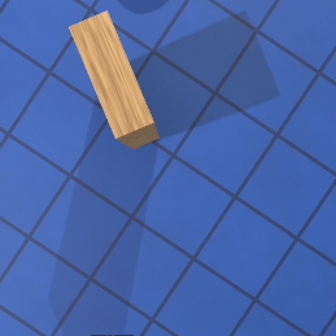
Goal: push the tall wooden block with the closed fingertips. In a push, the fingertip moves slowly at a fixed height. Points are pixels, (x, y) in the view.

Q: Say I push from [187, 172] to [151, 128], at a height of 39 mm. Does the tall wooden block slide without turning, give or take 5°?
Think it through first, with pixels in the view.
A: In the view, it goes mostly up.
The center of mass is at [122, 93]. Projected to the push's height, it's at [125, 97].
The push's line passes through the center of mass.
Pushing up, through the center of mass, slides it with almost no turn.
Answer: Yes
